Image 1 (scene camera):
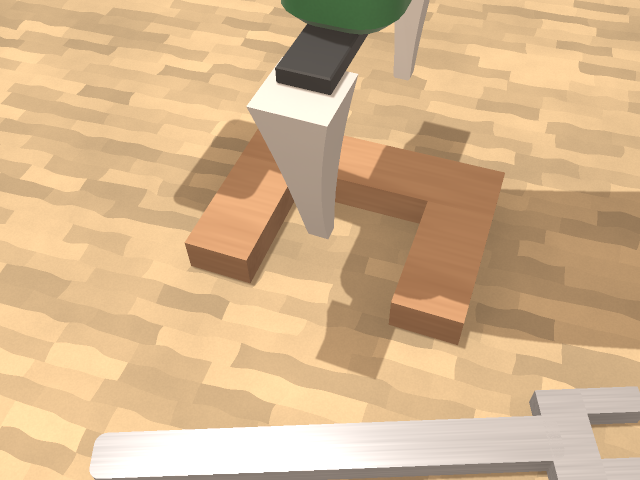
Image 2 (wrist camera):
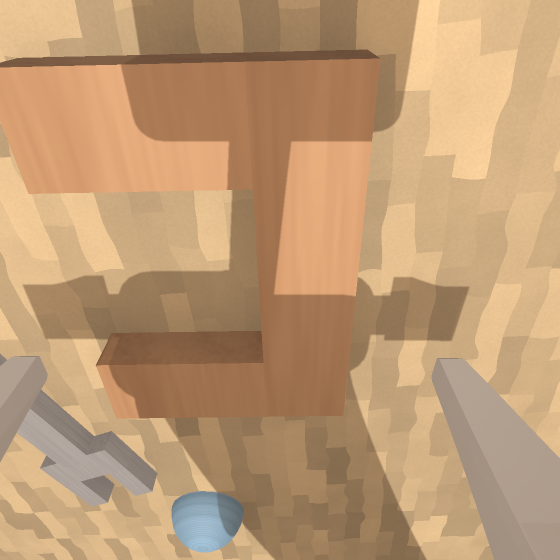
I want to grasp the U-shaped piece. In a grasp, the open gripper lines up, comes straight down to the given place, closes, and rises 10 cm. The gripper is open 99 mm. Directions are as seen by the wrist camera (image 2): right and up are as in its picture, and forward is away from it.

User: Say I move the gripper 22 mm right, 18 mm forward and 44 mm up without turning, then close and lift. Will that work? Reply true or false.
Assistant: true

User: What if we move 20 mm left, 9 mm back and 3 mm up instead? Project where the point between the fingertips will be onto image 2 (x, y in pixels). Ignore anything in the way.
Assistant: (148, 361)
